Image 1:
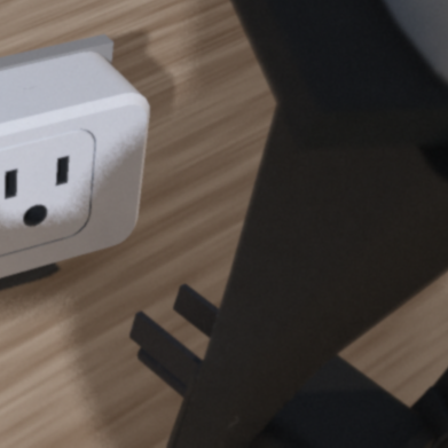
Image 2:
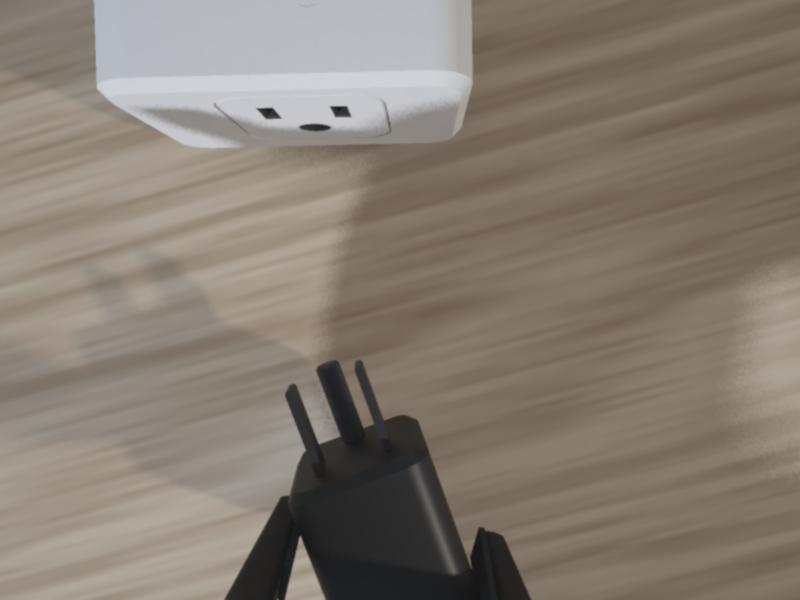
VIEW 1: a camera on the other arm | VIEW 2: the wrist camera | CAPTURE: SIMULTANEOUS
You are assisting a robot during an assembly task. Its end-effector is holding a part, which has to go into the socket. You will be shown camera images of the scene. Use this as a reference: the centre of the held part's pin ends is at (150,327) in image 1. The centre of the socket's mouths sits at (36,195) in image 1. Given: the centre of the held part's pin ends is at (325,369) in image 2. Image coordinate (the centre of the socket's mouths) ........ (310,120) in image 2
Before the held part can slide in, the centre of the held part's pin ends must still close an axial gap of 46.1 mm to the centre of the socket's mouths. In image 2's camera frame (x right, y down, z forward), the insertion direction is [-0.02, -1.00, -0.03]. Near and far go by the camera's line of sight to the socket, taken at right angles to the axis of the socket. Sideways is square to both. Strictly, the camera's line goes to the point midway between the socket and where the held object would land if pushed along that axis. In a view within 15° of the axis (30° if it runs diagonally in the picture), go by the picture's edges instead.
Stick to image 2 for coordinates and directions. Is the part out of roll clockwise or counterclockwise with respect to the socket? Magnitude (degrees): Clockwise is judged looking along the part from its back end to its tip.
Clockwise, 5°

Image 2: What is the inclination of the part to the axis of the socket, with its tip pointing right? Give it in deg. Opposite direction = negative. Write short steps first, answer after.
Tip at (325,369)
30 mm back along its center line: (379,515)
If it were straight, that would be at (328,530)
The difference has a component of 51.8 px right
At about 5.33 px/mm, that's 51.8 / 5.33 = 9.7 mm
Its back end leans asin(9.7 / 30) = 19° that way, so its tip points left
=> -19

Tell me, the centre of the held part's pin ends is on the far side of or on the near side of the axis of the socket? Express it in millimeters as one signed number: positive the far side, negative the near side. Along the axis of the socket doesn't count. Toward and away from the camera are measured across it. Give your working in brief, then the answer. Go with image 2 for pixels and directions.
Image 2: tip at (325,369), socket at (310,120)
Image 1: tip at (150,327), socket at (36,195)
Let g be the gap along the axis, d the offset away from image 2's camera, and s the offset to the right in image 2
s ≈ 1.7 mm
In image 2 it looks 44.4 mm out along the axis: 0.97 g + 0.24 d = 44.4
In image 1 it looks 2.2 mm across the axis (right is positive): -0.63 d + 0.78 s = 2.2
Solving: g = 46.1 mm, d = -1.4 mm
=> -1.4
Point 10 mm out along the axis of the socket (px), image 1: (56,221)
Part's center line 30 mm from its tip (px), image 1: (280,434)
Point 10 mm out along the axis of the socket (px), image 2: (311,174)
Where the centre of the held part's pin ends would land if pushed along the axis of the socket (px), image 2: (319,118)
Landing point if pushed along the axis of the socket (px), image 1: (43,189)

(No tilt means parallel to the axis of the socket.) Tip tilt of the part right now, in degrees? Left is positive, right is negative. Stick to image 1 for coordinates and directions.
+13°
